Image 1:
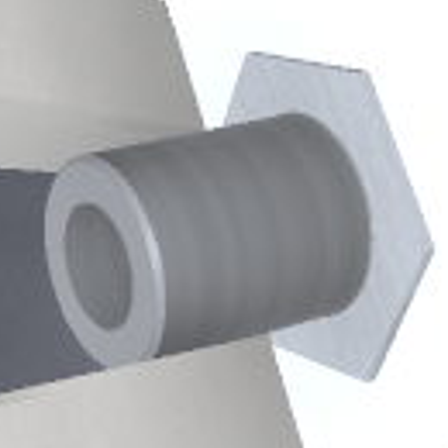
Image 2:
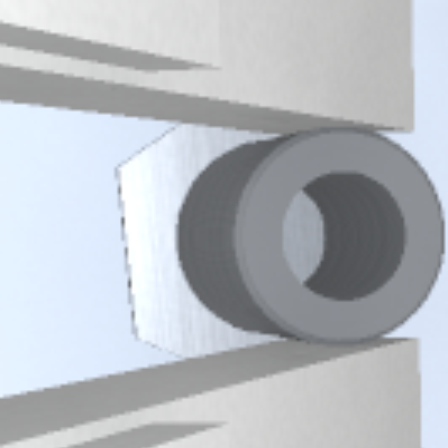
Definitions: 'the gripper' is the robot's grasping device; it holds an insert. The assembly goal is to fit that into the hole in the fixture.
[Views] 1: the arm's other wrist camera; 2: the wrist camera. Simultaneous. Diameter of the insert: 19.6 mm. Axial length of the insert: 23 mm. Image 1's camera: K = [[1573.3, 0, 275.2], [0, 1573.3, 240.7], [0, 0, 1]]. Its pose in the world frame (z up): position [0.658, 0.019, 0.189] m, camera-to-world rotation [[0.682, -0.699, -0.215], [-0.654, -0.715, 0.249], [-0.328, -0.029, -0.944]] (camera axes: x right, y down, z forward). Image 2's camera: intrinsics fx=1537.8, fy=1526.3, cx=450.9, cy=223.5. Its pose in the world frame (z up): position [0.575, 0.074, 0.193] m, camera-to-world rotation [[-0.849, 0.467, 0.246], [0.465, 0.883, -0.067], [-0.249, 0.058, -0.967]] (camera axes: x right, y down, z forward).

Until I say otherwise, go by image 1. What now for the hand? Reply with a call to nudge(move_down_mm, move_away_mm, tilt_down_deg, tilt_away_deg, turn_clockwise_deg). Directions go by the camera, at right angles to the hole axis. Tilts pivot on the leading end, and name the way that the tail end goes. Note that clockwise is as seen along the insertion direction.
nudge(0.0, 0.1, 0, -1, 0)
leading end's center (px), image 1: [302, 215]
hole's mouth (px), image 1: [304, 215]
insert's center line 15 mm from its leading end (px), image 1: [171, 248]
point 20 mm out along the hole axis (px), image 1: [127, 257]
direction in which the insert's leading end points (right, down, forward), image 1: [0.80, -0.21, 0.57]
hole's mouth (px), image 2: [271, 237]
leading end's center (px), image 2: [272, 237]
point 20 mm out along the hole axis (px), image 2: [332, 237]
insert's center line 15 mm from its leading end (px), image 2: [317, 236]
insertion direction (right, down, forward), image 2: [-0.38, 0.01, 0.93]
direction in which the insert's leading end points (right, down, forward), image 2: [-0.39, 0.01, 0.92]
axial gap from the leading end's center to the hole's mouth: 0 mm
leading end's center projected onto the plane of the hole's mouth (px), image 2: [271, 237]
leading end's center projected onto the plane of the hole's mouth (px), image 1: [304, 215]
